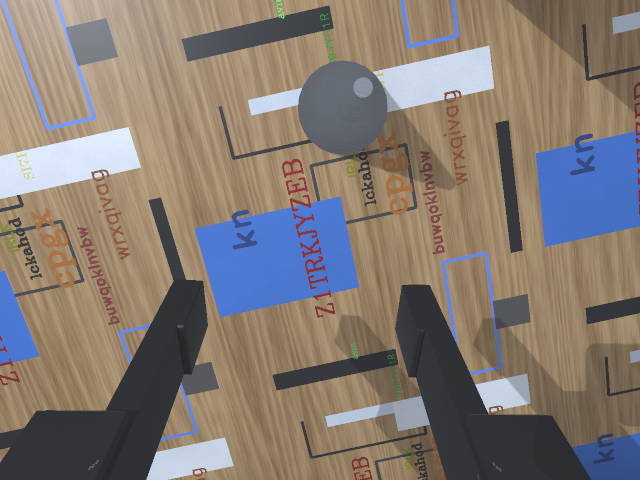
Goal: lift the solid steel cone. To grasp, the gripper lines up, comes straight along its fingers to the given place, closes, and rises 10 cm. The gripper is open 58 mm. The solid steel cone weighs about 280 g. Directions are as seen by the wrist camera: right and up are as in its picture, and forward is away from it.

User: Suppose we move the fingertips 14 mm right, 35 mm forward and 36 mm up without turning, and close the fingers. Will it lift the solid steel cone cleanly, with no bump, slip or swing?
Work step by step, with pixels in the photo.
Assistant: Open fingertips: [266, 195] and [415, 199]
Their height above the table: 38 mm
Way in: clear.
Between the pads: nothing. They close 20 mm to the side of it.
Answer: No

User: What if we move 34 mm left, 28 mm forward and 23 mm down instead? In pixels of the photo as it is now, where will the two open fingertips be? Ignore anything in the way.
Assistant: [135, 353] and [293, 355]

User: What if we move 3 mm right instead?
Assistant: [215, 303] and [407, 306]

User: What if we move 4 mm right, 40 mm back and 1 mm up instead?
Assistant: [169, 326] and [451, 331]

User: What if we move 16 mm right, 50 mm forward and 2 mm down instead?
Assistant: [277, 289] and [414, 292]
